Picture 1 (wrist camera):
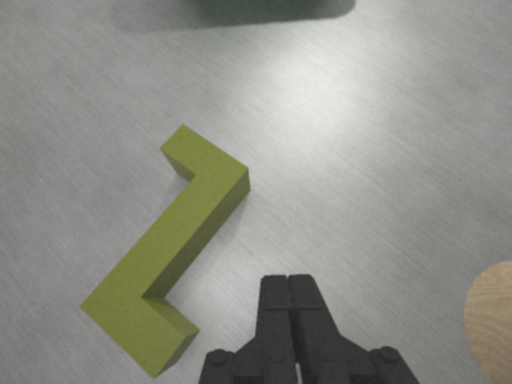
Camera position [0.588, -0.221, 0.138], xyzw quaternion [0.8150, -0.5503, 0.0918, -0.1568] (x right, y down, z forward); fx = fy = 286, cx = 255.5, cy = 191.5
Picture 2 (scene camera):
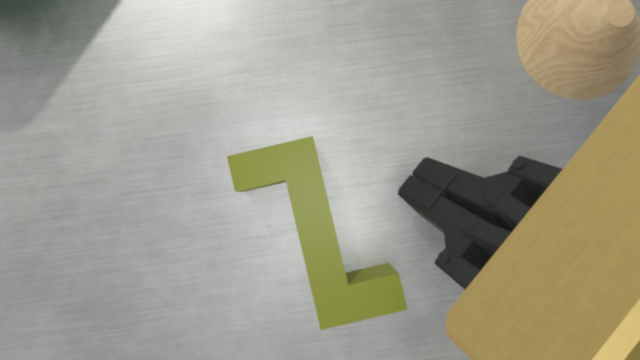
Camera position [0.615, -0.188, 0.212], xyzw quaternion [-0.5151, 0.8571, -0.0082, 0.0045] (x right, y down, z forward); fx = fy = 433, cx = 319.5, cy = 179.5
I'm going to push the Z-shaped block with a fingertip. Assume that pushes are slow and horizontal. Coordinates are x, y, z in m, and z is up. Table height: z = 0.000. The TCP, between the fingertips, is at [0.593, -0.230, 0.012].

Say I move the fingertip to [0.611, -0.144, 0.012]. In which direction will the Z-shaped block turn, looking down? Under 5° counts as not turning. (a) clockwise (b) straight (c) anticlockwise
c

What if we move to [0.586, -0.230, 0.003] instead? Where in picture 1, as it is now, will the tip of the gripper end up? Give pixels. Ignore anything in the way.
[280, 314]

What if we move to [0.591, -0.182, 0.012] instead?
[182, 258]

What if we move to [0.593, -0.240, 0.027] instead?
[316, 310]
